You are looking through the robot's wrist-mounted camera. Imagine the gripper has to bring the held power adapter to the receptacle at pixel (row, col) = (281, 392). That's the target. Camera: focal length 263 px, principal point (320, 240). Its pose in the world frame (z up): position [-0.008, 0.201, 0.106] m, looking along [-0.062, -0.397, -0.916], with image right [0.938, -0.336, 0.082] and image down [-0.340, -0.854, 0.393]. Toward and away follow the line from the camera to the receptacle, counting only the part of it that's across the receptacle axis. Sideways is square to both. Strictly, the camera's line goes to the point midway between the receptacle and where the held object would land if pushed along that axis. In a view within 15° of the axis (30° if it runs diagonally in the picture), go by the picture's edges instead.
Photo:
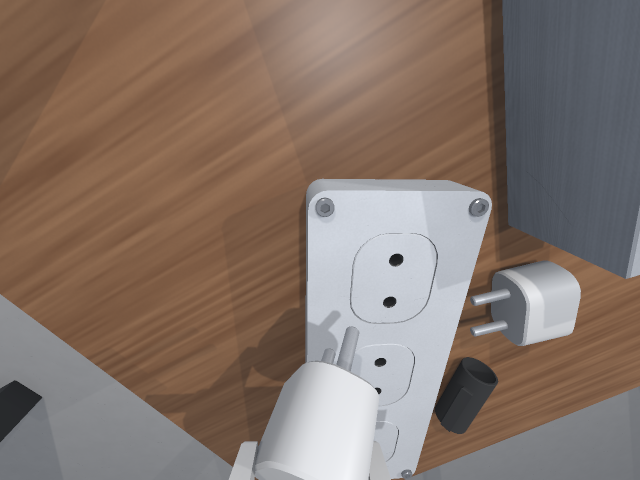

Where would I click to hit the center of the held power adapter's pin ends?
(341, 341)
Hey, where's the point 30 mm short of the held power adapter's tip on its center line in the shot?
(312, 441)
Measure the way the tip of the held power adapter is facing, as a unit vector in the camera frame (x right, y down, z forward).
[0.31, -0.60, 0.74]
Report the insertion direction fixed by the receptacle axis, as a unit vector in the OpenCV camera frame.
[-0.08, -0.39, 0.92]
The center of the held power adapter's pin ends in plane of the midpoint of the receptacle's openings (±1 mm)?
No
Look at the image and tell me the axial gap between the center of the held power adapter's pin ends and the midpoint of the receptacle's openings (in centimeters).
1.50 cm
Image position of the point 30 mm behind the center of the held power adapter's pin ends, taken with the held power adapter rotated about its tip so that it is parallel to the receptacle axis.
(360, 432)
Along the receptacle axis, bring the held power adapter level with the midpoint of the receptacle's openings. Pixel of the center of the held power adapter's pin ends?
(335, 313)
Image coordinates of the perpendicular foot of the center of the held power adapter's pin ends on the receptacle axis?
(408, 306)
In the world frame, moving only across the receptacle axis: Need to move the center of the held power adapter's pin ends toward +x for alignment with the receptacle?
Yes
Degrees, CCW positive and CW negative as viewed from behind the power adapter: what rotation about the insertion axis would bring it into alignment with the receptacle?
23°
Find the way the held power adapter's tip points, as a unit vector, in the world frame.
[0.45, 0.11, -0.89]
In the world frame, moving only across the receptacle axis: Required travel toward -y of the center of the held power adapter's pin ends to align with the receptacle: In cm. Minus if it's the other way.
-0.52
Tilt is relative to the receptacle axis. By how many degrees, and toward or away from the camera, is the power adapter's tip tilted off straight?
6 degrees, toward the camera.
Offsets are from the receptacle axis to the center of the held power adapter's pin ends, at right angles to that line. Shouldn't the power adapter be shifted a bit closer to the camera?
Yes
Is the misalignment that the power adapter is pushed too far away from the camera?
Yes
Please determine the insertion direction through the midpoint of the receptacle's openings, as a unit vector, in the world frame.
[0.00, 0.00, -1.00]
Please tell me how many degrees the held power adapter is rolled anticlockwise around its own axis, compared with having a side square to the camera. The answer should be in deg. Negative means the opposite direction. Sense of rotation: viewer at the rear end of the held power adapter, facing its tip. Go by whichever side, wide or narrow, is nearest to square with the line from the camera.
-17
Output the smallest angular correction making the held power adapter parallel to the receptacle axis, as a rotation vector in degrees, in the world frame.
[-7, 27, 0]
